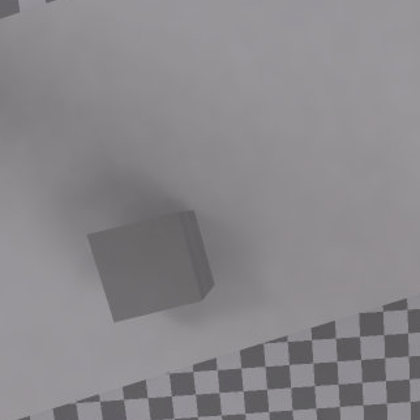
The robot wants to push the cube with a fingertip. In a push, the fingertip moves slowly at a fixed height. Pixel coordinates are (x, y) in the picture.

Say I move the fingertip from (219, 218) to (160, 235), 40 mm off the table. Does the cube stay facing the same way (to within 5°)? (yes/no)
no
